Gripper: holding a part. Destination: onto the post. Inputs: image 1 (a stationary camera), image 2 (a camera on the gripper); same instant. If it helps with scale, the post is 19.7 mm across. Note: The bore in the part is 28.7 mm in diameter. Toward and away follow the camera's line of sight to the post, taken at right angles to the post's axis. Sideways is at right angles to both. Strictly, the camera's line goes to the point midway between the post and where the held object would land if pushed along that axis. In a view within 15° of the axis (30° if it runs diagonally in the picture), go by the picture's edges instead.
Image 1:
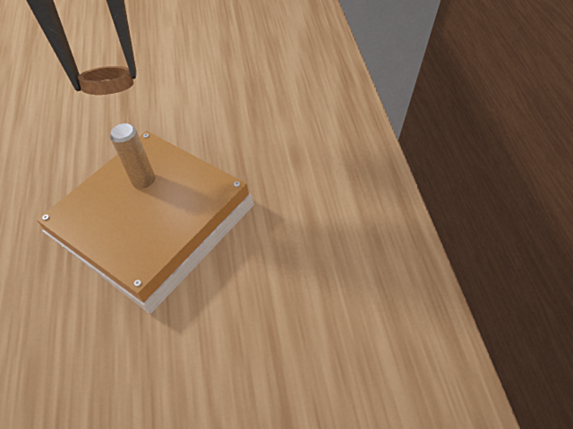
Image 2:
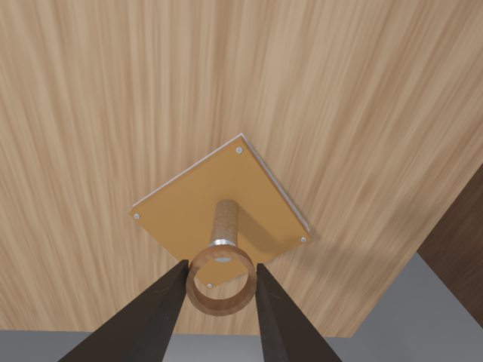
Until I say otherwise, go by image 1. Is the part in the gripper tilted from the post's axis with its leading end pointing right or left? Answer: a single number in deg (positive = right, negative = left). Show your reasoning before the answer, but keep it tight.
Leading end at (107,86)
10 mm back along its center line: (104,71)
If it were straight, that would be at (102,74)
The difference has a component of 2.6 px right
At about 1.51 px/mm, that's 2.6 / 1.51 = 1.7 mm
Its rear end leans asin(1.7 / 10) = 10° that way, so its leading end points left
Answer: -10
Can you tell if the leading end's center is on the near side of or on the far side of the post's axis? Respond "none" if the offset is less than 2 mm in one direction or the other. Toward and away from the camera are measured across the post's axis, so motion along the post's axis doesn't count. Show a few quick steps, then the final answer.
Image 1: leading end at (107,86), post at (121,130)
Image 2: leading end at (221,275), post at (222,253)
Let g be the gap along the axis, d the offset away from image 1's camera, and s the offset to the right in image 1
s ≈ 3.5 mm
In image 1 it looks 31.5 mm out along the axis: 0.78 g + 0.62 d = 31.5
In image 2 it looks 11.0 mm out along the axis: 0.69 g - 0.71 d - 0.16 s = 11.0
Solving: g = 30.1 mm, d = 13.0 mm
Answer: far side
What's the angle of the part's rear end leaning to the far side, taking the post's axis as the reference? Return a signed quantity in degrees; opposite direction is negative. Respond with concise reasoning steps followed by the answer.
If it were straight, the part would be seen about 56° from end-on
It's seen about 72° from end-on
Its rear end leans 72 - 56 = 16° to the far side, so its leading end points to the near side
Answer: 16
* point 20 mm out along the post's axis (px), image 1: (112,109)
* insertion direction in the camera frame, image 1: [0.07, 0.61, 0.79]
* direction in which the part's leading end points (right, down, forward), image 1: [0.03, 0.83, 0.56]
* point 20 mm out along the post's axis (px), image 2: (220,277)
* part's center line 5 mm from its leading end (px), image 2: (222,280)
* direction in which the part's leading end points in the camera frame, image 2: [-0.14, -0.18, 0.97]
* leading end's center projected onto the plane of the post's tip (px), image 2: (224,237)
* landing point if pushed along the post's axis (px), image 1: (122,119)
